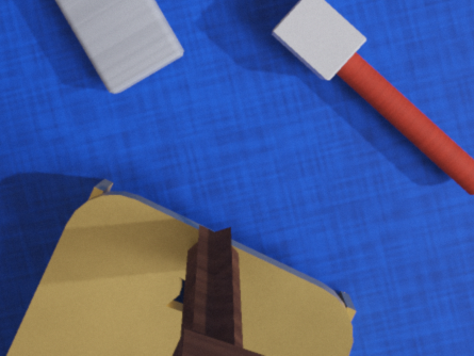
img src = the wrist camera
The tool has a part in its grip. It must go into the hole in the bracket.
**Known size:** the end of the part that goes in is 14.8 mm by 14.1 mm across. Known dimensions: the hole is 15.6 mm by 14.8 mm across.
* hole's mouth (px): (193,301)
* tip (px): (213,244)
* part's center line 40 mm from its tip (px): (212,339)
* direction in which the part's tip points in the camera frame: [0.00, -0.33, 0.94]
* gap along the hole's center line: 2 mm
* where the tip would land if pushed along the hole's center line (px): (214,242)
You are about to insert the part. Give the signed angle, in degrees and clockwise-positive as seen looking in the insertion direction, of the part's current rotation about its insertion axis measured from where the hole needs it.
-3°
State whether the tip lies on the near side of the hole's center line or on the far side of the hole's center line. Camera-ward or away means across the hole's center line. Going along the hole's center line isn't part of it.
near side
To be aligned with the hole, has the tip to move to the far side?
yes
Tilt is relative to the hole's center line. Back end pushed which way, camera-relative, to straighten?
Toward the camera.
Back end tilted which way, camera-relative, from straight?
Away from the camera.
